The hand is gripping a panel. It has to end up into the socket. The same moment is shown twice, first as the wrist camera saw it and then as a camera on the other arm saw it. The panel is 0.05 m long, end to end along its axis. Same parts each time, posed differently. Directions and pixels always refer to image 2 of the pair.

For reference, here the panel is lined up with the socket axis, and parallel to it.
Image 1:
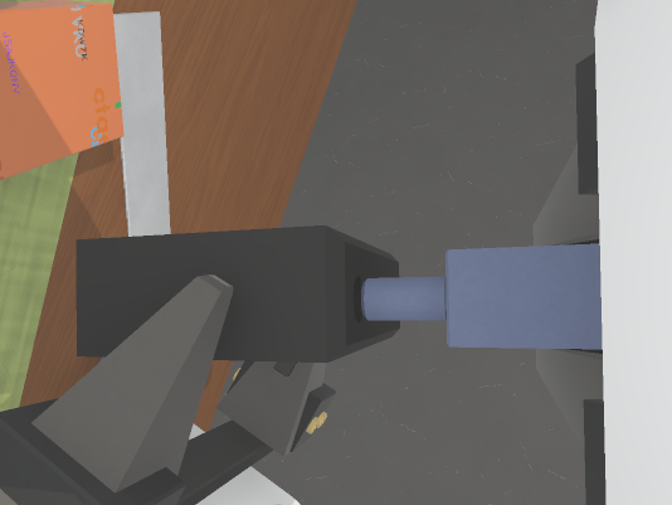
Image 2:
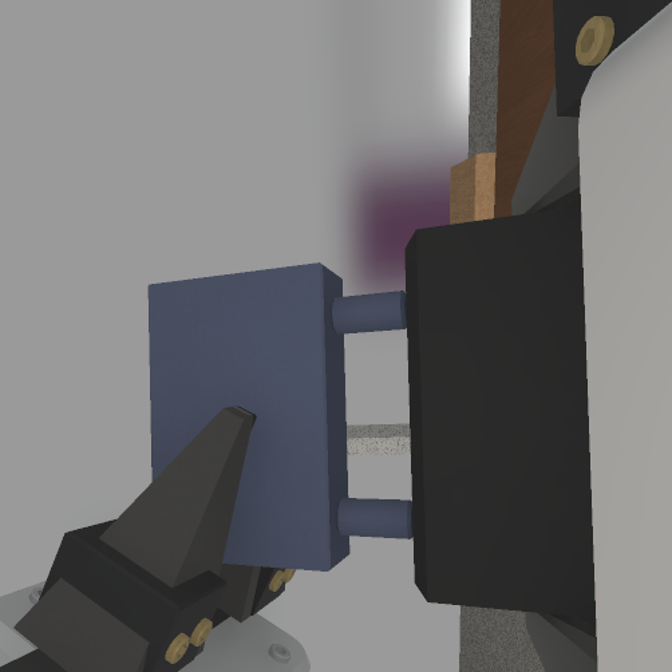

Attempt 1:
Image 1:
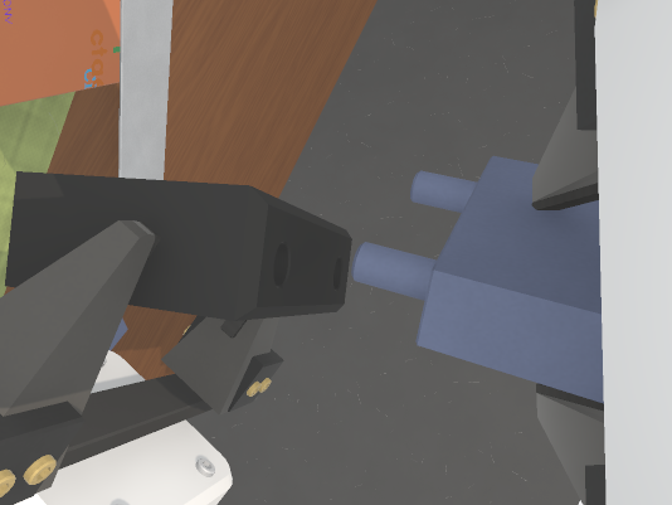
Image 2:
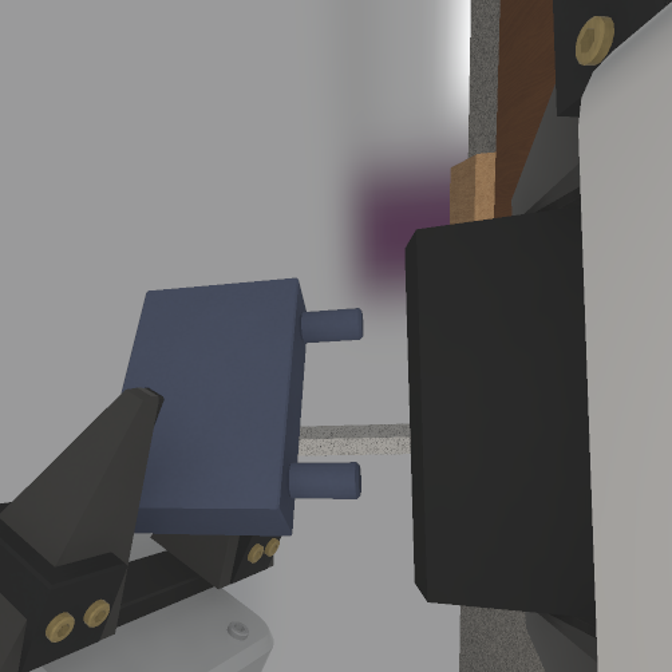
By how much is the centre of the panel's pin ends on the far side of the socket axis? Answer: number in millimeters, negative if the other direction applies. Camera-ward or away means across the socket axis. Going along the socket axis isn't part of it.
12
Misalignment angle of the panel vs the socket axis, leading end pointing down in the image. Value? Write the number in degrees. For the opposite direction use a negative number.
0
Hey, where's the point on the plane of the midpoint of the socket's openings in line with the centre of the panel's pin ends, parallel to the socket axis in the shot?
[425, 393]
